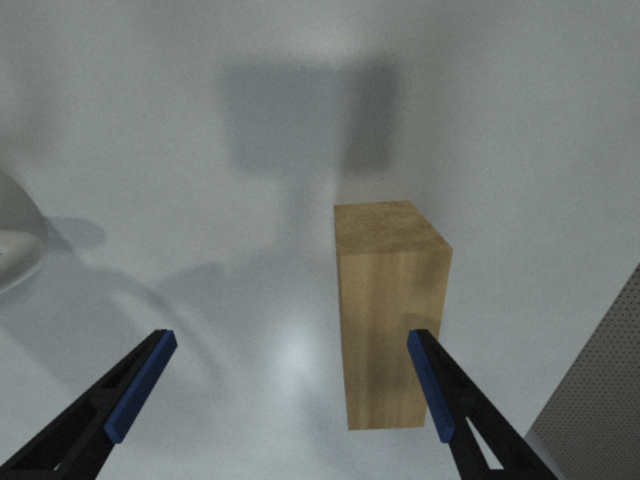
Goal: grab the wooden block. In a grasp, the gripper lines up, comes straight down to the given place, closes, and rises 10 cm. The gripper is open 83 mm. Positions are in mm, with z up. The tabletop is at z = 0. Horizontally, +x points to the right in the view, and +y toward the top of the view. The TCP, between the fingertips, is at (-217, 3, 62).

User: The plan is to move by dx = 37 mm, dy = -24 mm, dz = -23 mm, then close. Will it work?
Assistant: Yes.

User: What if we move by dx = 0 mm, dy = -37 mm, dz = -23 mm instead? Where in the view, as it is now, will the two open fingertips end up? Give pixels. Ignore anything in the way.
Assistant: (214, 356) and (382, 356)
